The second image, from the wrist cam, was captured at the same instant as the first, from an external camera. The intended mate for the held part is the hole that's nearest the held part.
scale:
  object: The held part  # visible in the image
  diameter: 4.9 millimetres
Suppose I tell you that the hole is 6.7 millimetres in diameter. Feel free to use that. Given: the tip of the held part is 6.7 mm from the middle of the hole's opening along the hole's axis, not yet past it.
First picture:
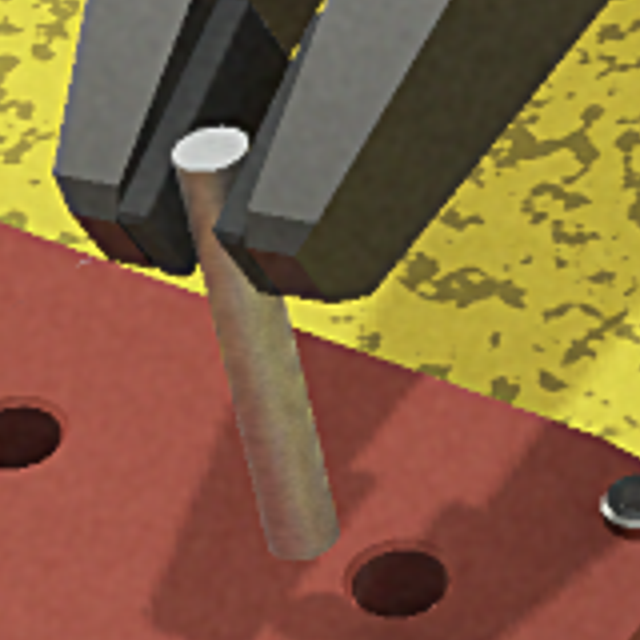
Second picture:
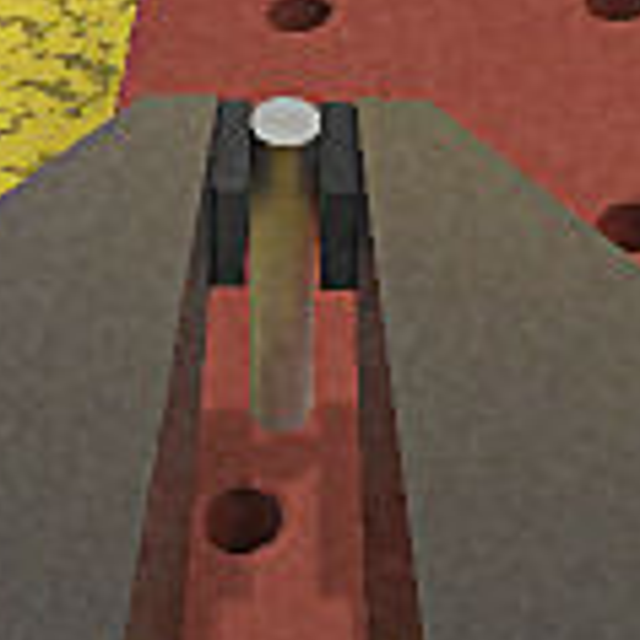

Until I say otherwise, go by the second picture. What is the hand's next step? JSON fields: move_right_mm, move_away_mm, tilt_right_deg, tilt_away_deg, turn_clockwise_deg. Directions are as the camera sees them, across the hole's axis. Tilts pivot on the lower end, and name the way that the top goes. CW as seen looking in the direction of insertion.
{"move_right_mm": -4.5, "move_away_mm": -4.4, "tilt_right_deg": -7, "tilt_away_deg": 3, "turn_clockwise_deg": 0}
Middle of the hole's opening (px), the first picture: (399,577)
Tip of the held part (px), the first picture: (303,537)
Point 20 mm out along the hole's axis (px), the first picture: (371,357)
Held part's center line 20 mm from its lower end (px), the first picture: (245,296)
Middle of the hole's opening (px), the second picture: (240,515)
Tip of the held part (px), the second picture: (279,408)
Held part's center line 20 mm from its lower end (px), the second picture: (283,235)
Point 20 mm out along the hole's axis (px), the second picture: (208,344)
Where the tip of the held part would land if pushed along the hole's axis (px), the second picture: (288,462)
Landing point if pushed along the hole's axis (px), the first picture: (314,610)

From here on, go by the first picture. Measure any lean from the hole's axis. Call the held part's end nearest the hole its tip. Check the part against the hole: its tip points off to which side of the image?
Right

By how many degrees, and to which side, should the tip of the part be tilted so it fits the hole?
4.3° to the left
